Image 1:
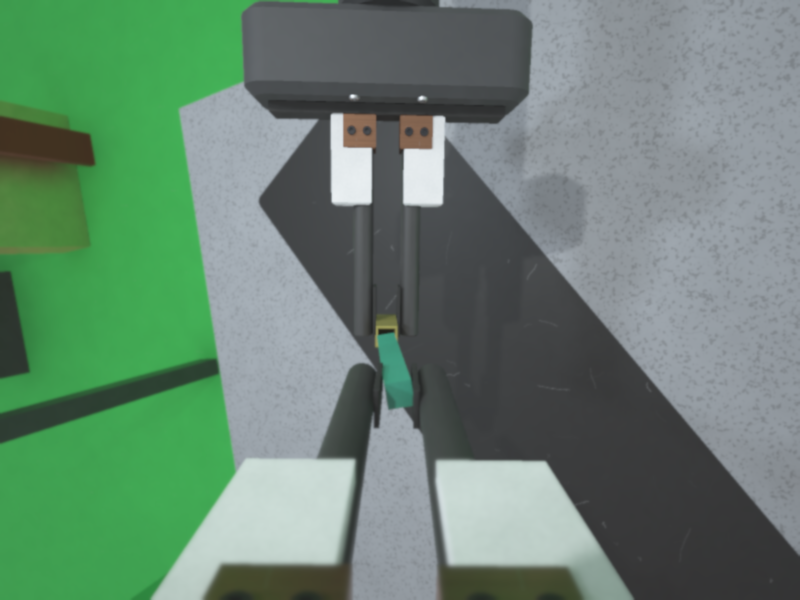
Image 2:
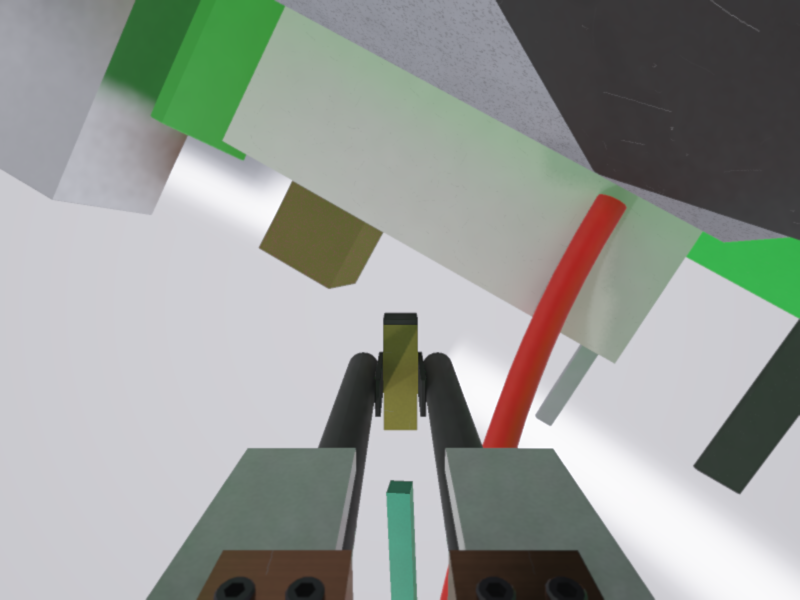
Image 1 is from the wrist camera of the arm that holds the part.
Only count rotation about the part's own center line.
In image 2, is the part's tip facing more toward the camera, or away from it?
toward

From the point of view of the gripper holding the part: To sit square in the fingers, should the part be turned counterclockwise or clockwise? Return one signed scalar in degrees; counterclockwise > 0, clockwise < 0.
-9
